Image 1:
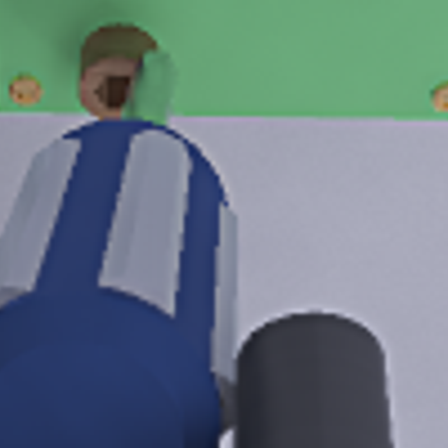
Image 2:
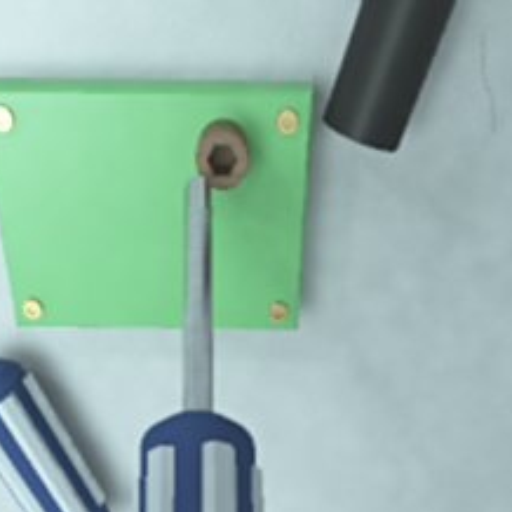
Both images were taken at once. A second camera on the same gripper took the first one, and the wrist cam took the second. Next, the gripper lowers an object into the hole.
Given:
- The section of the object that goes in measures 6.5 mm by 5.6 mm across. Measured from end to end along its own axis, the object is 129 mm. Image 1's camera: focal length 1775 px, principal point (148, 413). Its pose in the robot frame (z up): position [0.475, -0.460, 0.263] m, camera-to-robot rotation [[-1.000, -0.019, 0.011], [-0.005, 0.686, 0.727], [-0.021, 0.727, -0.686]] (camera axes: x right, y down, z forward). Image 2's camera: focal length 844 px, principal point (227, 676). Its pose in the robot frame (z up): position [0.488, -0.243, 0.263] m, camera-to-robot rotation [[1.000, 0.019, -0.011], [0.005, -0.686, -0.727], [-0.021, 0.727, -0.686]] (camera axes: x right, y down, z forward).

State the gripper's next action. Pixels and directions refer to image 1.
Tilt the object's tail end 3 degrees to the right and 23 degrees further from the camera, pivoting on its tip. Shift the object 0.0054 m to the left and 0.0052 m further from the camera. Then push it straight in.
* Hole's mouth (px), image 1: (118, 92)
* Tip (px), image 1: (156, 69)
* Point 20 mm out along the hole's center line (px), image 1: (113, 178)
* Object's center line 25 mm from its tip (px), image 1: (147, 113)
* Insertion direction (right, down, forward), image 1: [0.02, -0.73, 0.69]
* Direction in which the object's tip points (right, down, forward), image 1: [0.05, -0.41, 0.91]
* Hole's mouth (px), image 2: (222, 160)
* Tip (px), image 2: (197, 186)
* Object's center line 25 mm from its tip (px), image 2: (197, 269)
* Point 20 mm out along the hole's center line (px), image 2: (219, 190)
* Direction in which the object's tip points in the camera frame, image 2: [-0.01, -0.94, 0.35]
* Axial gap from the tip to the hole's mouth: 0.0011 m
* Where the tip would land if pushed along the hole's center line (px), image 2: (197, 184)
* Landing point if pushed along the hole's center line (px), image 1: (156, 65)
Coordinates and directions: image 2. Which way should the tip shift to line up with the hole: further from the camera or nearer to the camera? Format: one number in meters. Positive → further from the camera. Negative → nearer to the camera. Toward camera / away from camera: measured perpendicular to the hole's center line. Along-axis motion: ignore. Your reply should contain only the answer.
-0.0057
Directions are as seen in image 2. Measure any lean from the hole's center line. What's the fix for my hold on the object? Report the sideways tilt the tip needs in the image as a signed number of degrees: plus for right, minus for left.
5°
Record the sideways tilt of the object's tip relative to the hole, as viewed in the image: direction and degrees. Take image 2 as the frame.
Left, 5°
